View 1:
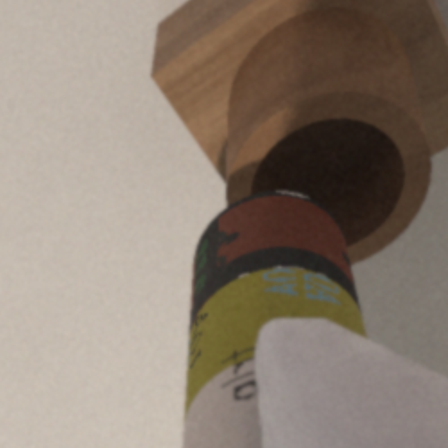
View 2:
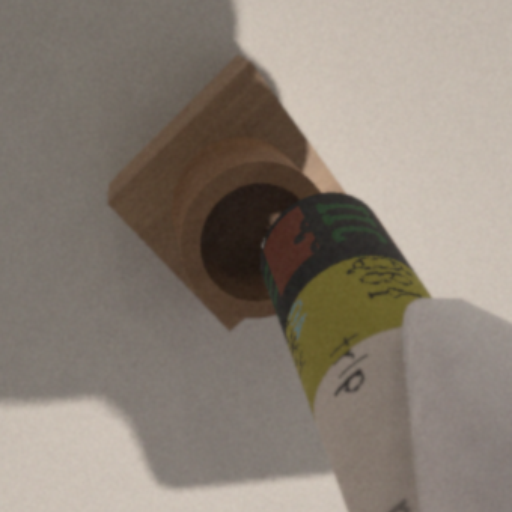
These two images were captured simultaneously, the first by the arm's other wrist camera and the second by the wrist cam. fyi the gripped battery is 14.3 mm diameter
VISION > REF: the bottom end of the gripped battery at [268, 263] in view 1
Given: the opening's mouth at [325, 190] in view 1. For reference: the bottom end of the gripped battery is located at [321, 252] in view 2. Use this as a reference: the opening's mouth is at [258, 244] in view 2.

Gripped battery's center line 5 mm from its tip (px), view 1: [270, 289]
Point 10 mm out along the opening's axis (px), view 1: [331, 251]
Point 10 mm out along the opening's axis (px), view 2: [272, 270]
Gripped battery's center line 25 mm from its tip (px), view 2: [388, 385]
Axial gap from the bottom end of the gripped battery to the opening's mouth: 10.1 mm
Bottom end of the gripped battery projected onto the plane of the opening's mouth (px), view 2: [302, 228]
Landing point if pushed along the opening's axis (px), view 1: [266, 202]
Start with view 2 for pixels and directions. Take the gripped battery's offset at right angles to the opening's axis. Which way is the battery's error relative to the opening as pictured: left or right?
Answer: Right
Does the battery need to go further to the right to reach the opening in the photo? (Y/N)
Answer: N
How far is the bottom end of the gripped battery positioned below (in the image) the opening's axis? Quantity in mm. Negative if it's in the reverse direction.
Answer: -1.8
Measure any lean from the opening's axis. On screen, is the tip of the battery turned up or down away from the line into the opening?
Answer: up
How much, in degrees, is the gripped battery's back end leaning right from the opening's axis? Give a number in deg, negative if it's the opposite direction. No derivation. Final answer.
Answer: 1
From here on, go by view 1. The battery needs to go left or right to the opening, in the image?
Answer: Right
